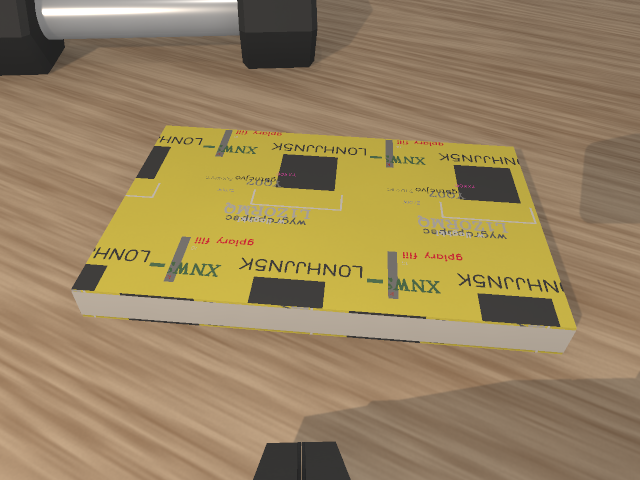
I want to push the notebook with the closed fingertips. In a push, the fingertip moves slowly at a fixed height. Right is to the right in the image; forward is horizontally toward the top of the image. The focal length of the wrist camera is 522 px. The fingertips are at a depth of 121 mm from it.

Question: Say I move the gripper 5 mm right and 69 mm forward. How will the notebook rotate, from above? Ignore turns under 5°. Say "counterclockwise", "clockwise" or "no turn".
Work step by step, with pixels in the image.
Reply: The push goes from [301, 460] to [323, 254].
In the image, it goes mostly up.
The center of mass is at [328, 219].
The push's line passes through the center of mass.
Pushing up, through the center of mass, slides it with almost no turn.
Answer: no turn
